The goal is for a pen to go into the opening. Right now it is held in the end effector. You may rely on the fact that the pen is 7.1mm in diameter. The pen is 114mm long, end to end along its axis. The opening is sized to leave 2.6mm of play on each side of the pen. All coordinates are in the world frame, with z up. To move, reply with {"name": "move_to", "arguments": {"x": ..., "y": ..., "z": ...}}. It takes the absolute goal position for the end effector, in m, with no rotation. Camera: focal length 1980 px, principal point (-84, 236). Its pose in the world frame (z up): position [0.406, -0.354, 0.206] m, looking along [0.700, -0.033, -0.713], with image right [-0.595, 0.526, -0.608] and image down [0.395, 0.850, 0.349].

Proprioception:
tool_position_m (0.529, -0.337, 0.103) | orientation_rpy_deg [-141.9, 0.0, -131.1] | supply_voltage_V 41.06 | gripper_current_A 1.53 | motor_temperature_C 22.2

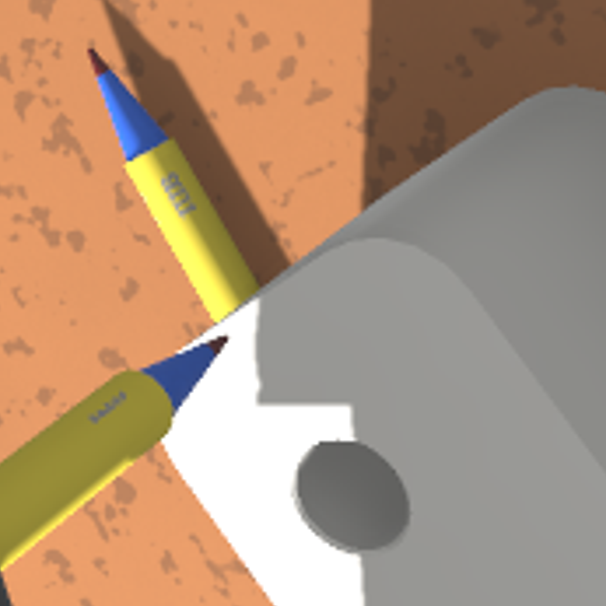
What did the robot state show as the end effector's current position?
(0.529, -0.337, 0.103)
